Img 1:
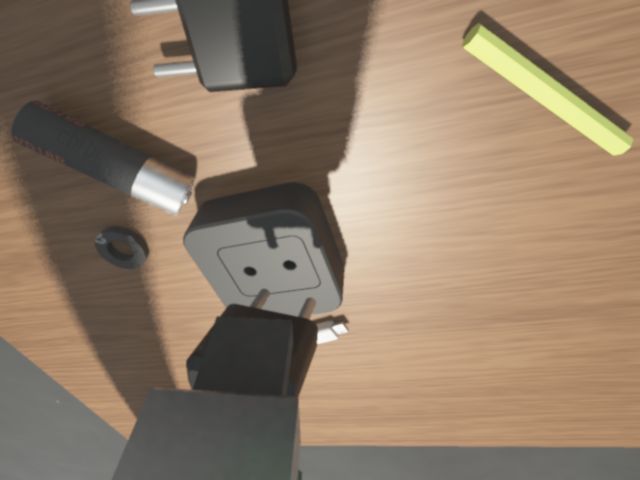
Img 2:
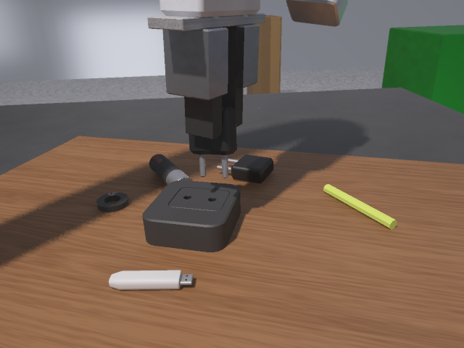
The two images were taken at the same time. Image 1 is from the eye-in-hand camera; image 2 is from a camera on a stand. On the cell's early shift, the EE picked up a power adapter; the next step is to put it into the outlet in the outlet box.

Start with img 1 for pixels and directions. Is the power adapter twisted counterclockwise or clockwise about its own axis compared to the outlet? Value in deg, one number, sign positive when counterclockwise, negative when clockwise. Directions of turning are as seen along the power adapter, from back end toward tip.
-18

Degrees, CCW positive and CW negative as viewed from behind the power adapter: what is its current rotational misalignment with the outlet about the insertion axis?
-18°

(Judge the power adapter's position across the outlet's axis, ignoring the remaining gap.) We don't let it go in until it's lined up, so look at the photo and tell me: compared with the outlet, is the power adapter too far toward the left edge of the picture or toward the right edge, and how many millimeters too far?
Toward the right edge, 10 mm

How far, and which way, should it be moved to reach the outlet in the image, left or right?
10 mm left

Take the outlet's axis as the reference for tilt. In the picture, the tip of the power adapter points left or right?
right

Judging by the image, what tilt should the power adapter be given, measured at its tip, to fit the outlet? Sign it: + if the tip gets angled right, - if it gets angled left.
-11°

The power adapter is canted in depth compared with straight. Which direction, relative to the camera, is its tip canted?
Away from the camera

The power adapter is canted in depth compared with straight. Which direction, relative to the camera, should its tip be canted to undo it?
Toward the camera

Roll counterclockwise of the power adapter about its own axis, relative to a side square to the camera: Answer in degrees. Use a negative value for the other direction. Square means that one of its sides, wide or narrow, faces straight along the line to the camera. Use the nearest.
23

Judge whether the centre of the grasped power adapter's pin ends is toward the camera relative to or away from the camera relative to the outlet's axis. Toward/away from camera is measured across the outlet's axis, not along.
Toward
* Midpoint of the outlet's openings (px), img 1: (269, 268)
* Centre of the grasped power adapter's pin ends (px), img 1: (288, 296)
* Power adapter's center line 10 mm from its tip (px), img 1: (279, 312)
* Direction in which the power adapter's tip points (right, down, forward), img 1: [0.26, -0.42, 0.87]
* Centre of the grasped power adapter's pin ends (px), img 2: (214, 177)
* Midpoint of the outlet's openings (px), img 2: (199, 198)
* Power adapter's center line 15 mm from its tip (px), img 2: (213, 156)
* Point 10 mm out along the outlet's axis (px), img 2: (198, 186)
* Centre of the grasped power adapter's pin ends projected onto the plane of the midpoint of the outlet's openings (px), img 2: (215, 199)
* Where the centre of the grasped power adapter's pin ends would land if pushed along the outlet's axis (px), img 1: (294, 264)
